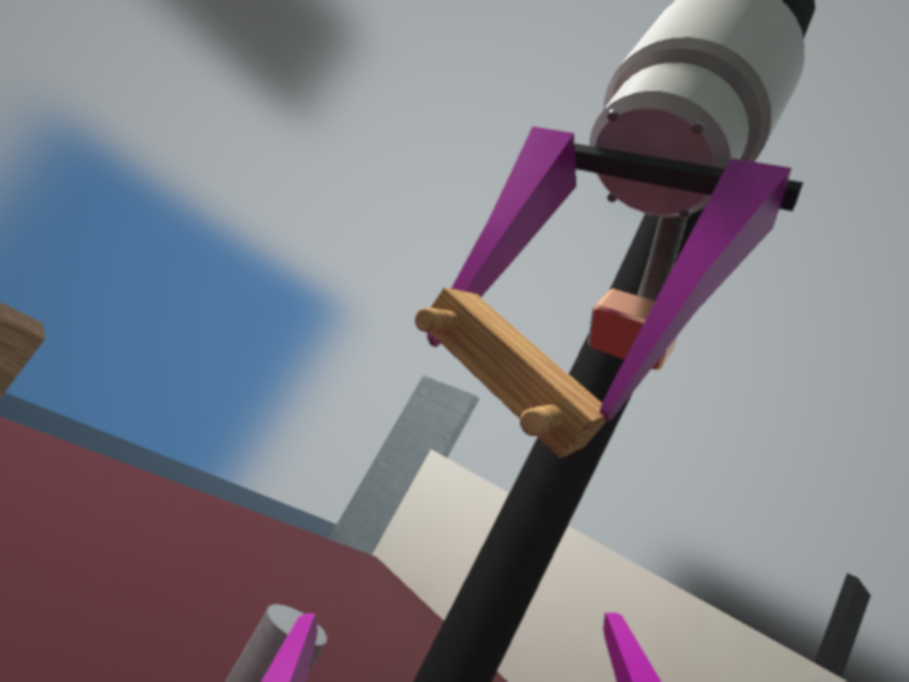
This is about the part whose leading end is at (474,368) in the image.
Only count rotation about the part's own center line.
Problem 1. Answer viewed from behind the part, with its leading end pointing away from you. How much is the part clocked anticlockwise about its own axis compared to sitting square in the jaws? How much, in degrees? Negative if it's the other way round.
19.5
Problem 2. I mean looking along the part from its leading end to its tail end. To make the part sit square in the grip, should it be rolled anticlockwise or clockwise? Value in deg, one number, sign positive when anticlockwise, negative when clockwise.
19.5
